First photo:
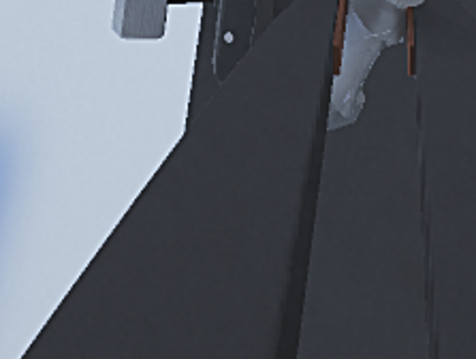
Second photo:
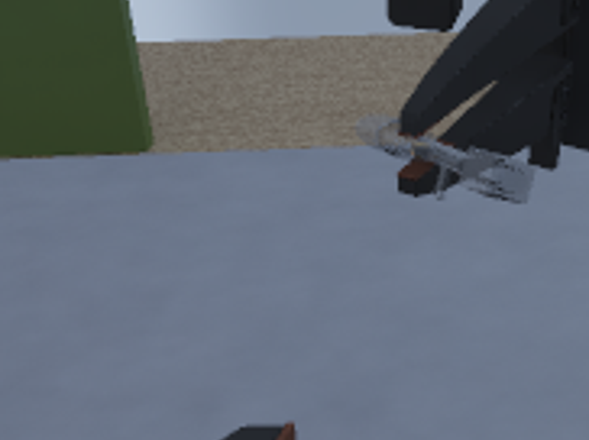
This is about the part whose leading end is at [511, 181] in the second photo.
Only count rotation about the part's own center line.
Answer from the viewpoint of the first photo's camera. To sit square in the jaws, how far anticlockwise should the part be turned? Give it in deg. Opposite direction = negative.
-22.2
